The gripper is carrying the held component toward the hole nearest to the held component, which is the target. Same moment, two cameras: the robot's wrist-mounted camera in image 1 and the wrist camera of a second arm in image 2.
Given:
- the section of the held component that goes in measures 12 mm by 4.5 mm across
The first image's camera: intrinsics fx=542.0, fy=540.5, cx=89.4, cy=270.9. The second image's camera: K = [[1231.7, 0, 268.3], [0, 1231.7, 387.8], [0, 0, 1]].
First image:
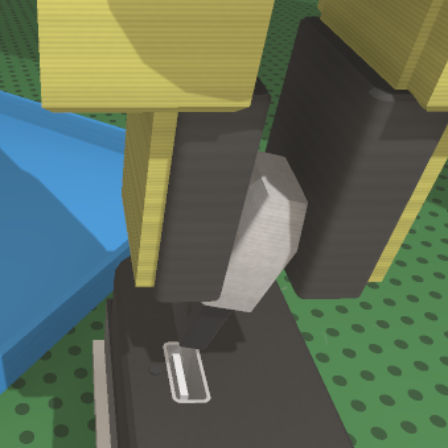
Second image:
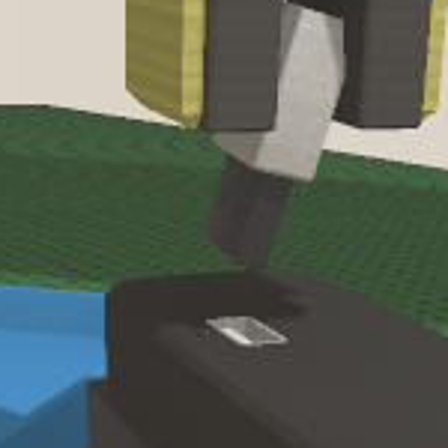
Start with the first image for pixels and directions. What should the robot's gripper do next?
Tilt the held component's back end 16° left and 3° away from the camera, pivoting on its tip. Move the held component 0.0015 m right and 0.0026 m toward the camera. Then slide it straight in.
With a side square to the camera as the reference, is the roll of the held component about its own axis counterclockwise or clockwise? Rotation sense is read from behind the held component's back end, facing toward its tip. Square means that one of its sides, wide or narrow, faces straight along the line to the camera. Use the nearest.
Counterclockwise
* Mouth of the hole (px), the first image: (185, 370)
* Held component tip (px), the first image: (186, 320)
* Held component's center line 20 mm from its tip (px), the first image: (239, 236)
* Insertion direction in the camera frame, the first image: [-0.02, 0.78, 0.63]
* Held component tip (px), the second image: (233, 252)
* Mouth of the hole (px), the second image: (245, 330)
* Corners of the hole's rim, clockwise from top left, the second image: (209, 320), (246, 318), (284, 340), (244, 344)
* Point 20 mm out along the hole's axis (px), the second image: (247, 173)
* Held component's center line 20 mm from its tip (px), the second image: (279, 99)
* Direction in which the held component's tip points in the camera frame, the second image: [-0.29, 0.91, 0.30]
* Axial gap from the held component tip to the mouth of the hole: 0.0096 m
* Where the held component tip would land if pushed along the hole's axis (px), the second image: (232, 325)
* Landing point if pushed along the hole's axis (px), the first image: (179, 358)
